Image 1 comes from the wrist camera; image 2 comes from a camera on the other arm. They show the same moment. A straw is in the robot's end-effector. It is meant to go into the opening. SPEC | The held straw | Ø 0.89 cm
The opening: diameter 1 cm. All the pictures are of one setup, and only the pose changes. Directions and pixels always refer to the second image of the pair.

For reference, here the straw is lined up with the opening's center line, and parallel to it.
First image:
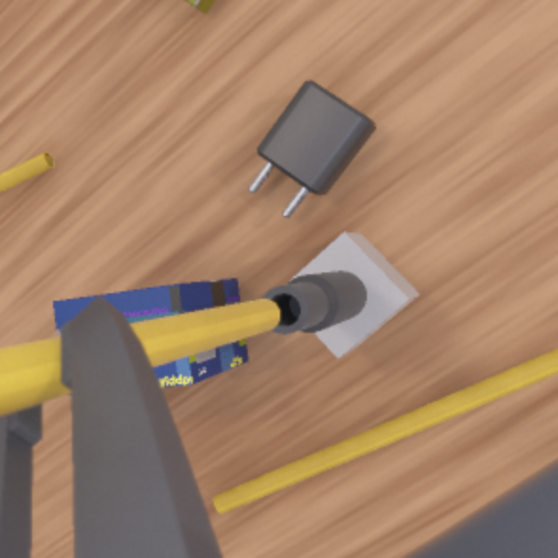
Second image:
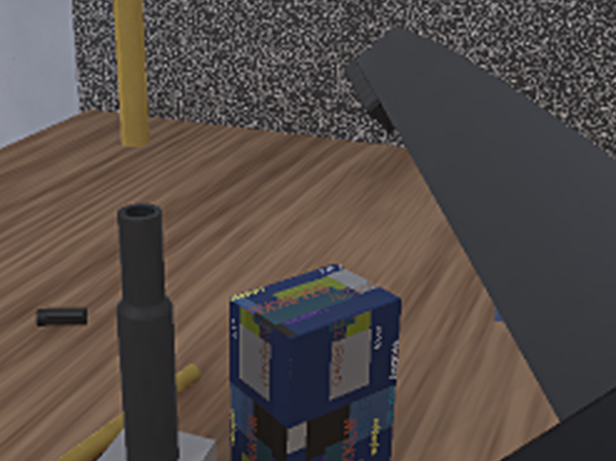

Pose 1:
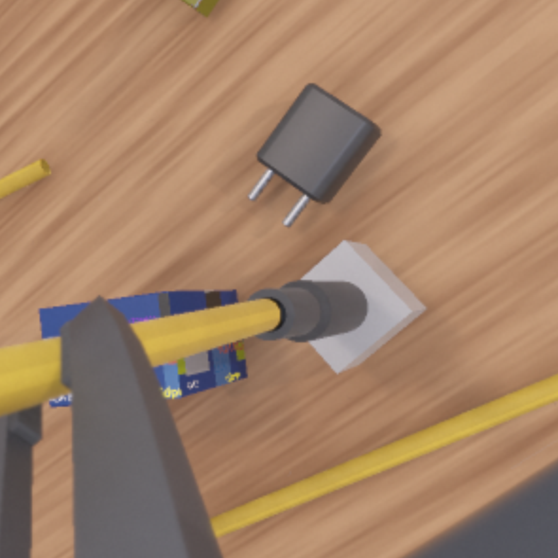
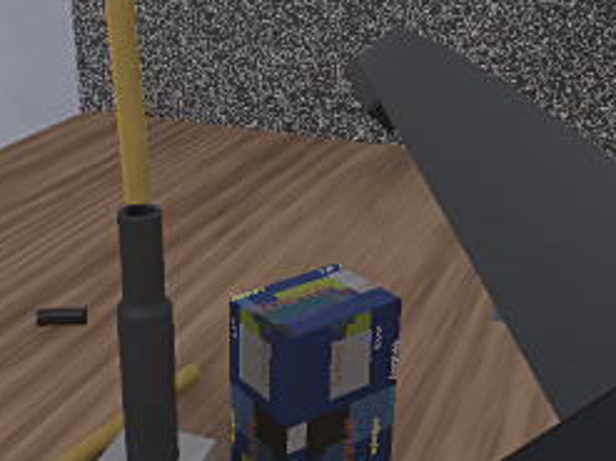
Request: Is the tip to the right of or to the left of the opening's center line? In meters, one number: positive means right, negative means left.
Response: 0.0000
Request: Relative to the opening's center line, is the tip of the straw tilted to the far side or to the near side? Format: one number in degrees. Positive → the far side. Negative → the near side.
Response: -1
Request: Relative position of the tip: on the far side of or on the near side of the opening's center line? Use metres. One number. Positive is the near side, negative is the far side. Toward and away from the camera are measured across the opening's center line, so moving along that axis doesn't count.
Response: 0.0000
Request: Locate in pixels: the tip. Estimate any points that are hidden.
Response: (138, 199)
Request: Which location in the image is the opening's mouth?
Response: (139, 211)
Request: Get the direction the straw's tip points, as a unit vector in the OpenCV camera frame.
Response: [0.09, 0.93, 0.35]
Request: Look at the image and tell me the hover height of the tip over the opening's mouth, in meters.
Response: 0.0044
